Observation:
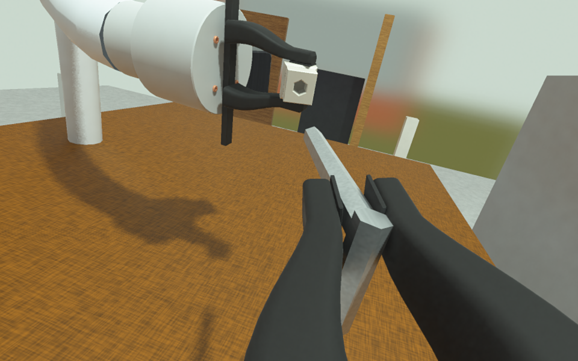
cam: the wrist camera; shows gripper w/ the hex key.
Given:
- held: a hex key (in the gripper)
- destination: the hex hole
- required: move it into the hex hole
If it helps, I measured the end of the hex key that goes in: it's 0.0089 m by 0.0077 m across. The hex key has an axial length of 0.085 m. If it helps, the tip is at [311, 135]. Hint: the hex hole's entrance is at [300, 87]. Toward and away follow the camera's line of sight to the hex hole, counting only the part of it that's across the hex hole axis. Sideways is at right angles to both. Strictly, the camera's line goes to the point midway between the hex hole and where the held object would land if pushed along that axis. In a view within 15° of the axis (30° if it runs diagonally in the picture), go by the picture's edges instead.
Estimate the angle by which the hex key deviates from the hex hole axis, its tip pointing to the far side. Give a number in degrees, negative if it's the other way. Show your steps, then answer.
If it were straight, the hex key would be seen about 24° from end-on
It's seen about 18° from end-on
Its rear end leans 24 - 18 = 6° to the near side, so its tip points to the far side
Answer: 6
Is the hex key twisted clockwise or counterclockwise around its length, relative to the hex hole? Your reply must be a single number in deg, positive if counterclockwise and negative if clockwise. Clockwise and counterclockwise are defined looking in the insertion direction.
-5
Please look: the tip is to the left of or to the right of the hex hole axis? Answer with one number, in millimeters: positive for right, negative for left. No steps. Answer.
-2.9
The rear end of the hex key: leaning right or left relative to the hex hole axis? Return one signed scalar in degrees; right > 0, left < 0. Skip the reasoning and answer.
3
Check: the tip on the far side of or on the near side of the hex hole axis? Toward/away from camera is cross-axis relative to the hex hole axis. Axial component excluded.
far side
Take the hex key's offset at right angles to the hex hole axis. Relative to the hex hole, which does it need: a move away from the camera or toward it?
toward
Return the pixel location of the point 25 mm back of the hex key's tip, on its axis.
[321, 152]
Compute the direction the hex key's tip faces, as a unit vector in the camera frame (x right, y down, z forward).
[-0.08, -0.41, 0.91]
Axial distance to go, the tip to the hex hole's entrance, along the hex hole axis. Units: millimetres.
Hard to tell when looking along the axis: about 65 to 86 mm. A look from the side would settle it.
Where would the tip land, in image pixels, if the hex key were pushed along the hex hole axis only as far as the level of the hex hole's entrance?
[298, 96]
